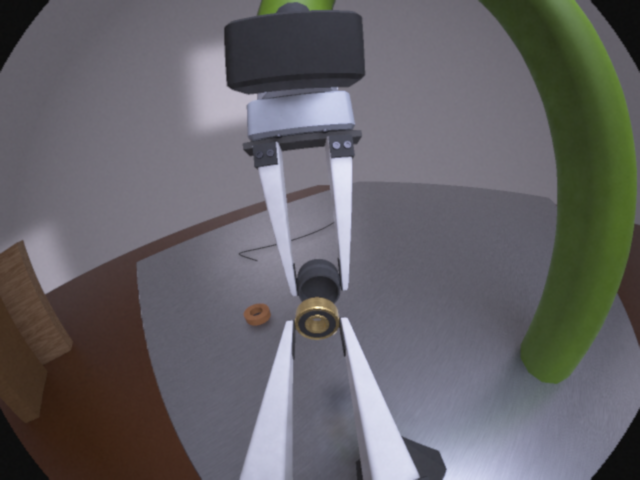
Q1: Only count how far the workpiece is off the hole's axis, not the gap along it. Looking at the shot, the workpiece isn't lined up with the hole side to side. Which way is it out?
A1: Left

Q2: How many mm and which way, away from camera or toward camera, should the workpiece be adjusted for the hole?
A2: 1.6 mm toward the camera.

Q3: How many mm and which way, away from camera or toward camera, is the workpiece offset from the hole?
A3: 1.6 mm away from the camera.
